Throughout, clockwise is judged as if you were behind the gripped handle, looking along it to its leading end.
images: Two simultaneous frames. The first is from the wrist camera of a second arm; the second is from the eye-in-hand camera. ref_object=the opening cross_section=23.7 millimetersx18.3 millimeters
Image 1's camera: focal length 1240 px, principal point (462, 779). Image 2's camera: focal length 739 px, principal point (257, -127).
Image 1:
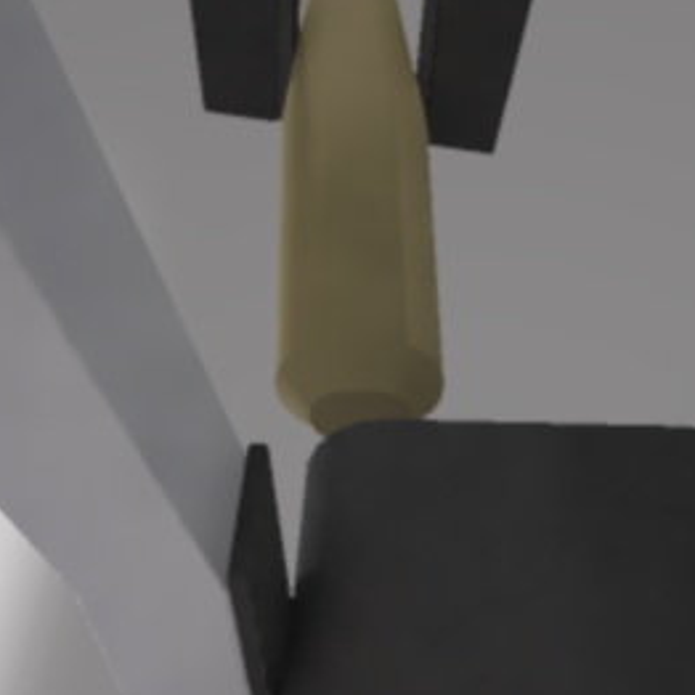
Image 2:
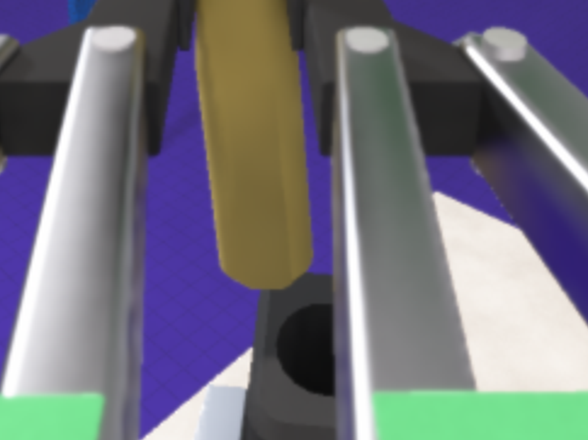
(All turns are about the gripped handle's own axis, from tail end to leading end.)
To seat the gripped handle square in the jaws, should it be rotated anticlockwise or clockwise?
Anticlockwise
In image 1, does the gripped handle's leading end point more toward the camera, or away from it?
Toward
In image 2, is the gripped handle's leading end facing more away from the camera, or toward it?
Away
